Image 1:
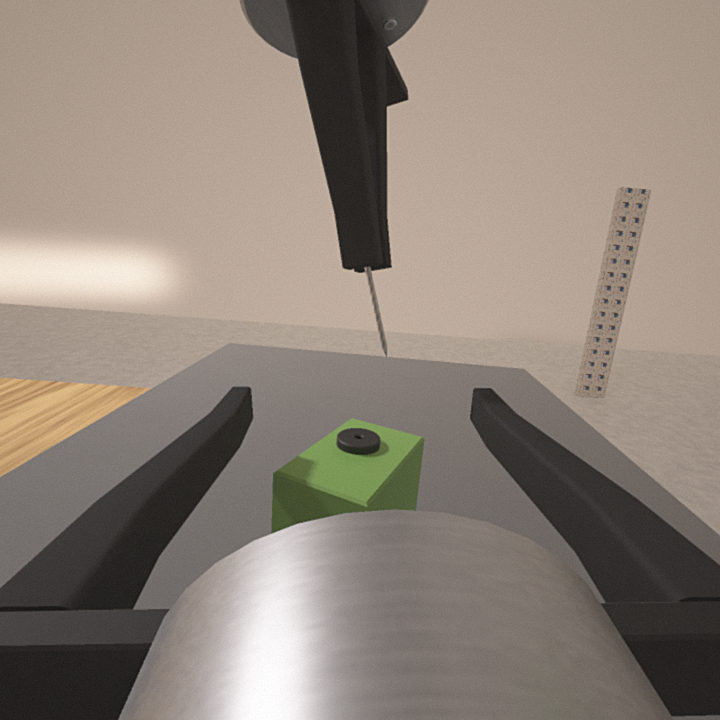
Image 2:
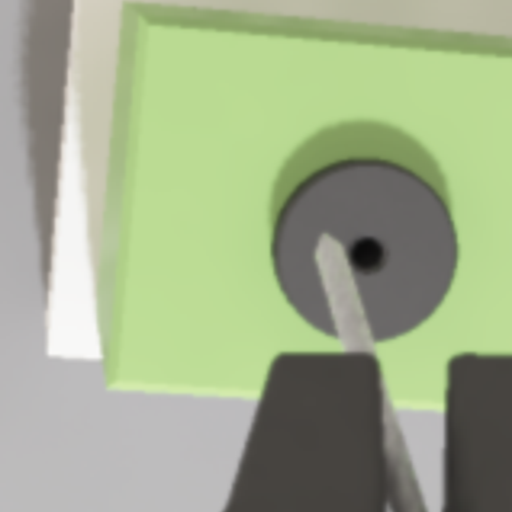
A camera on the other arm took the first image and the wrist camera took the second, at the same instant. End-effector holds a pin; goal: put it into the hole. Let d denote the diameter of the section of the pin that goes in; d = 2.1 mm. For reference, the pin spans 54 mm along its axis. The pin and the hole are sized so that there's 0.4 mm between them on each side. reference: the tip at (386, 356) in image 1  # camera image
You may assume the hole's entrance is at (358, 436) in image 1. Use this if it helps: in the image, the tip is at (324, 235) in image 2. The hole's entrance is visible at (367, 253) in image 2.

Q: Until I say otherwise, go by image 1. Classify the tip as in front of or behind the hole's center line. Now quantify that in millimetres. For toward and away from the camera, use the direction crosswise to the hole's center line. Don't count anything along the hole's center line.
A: Behind, 5.5 mm

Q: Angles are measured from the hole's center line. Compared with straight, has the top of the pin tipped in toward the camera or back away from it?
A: It has tipped 4.7 degrees back away from the camera.

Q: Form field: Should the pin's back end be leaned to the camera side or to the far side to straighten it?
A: The back end should be leaned 4.7° to the camera side.

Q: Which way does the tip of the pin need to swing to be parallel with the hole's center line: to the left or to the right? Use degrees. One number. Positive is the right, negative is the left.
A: -17.1

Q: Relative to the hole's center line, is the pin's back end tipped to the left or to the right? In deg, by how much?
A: Left, 17.1°

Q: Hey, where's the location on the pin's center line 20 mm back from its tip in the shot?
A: (375, 302)

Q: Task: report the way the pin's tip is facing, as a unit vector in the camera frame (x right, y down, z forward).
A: [0.22, 0.97, 0.14]

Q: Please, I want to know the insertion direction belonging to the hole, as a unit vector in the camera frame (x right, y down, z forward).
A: [-0.08, 0.97, 0.24]

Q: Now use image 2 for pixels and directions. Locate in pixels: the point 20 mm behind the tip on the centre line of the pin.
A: (363, 361)

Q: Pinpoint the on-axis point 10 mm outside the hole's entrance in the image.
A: (384, 269)

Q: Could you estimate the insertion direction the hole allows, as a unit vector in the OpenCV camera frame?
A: [-0.16, -0.09, 0.98]

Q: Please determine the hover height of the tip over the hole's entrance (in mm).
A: 29.9 mm

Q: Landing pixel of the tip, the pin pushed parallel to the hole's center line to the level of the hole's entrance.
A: (282, 191)

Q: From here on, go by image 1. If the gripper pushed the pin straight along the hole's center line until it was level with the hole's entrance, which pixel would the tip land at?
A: (379, 432)

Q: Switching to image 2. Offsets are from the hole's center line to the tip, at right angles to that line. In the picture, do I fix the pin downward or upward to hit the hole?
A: Fix it downward in the picture.

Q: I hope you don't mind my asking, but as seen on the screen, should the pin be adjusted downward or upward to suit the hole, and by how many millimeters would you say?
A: Downward, 5.6 mm
